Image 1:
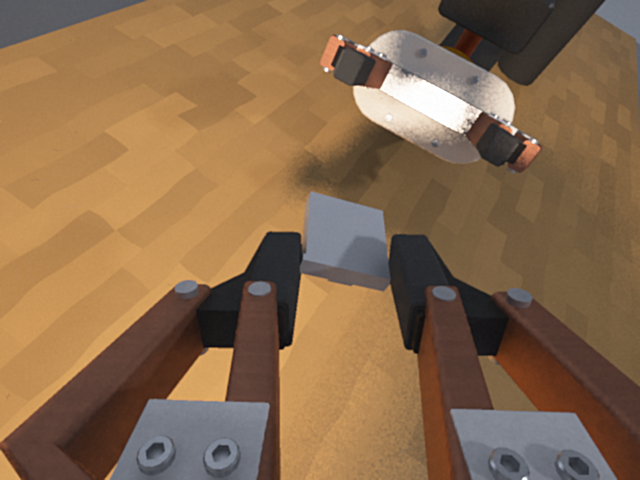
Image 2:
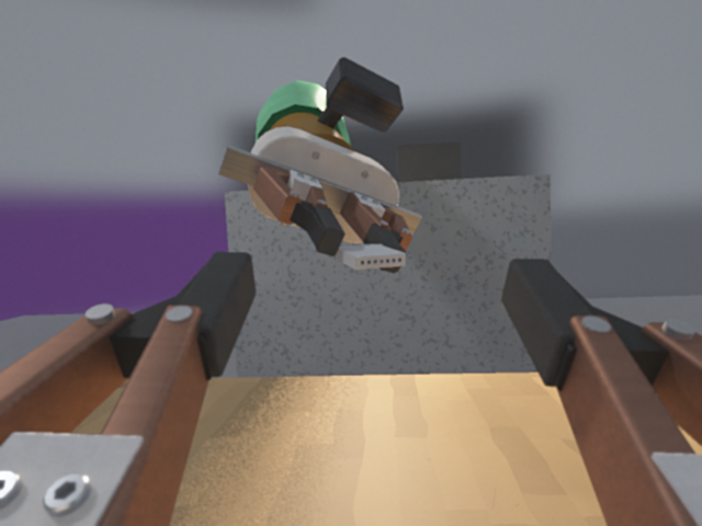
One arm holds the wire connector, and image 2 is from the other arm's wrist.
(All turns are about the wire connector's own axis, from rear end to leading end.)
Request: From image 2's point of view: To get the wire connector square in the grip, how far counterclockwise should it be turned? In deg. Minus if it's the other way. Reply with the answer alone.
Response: -18

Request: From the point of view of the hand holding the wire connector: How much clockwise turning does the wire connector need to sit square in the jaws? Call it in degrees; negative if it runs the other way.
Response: -18

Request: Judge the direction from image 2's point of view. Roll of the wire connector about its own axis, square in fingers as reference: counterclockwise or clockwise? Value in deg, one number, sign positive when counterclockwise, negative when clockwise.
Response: 18

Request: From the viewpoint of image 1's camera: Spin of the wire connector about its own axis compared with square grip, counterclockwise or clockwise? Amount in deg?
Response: clockwise, 18°

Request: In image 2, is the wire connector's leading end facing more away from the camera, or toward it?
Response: toward
